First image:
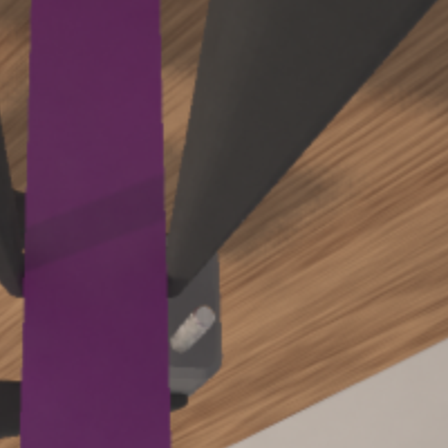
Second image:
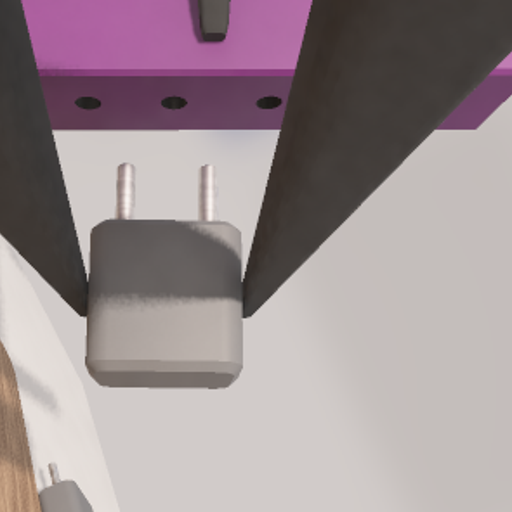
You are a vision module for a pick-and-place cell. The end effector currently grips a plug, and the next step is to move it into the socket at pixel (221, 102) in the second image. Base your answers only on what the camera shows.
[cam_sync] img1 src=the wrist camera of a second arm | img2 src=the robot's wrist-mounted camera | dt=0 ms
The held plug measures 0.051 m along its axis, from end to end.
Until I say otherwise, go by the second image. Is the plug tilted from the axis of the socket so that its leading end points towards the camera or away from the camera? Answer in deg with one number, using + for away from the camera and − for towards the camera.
+9
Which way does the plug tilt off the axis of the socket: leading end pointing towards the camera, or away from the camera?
away
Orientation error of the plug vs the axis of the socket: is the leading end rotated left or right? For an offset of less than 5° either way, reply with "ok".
ok
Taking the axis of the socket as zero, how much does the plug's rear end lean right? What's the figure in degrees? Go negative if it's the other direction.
-1
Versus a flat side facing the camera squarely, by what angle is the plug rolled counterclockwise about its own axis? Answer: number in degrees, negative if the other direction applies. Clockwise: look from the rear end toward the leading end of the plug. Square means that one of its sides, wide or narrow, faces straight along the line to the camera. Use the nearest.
0
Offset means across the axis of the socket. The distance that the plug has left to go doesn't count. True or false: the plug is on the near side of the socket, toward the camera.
False
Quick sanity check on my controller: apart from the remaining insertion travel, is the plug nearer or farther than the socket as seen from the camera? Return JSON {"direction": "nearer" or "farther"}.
{"direction": "farther"}
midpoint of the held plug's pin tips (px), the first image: [203, 269]
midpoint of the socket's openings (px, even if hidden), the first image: [88, 312]
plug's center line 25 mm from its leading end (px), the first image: [170, 313]
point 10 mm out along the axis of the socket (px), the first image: [87, 331]
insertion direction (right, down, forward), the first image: [0.02, -0.27, -0.96]
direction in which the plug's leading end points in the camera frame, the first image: [0.17, -0.25, -0.95]
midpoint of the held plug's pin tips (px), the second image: [167, 167]
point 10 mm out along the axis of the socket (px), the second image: [222, 151]
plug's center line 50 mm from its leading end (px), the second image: [164, 374]
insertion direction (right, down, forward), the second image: [-0.01, -1.00, 0.06]
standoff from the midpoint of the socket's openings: 4 mm
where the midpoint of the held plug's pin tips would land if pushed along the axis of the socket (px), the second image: [167, 150]
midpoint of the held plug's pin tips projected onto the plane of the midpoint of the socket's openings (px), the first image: [206, 260]
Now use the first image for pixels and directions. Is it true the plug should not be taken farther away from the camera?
Yes
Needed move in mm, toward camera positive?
15 mm
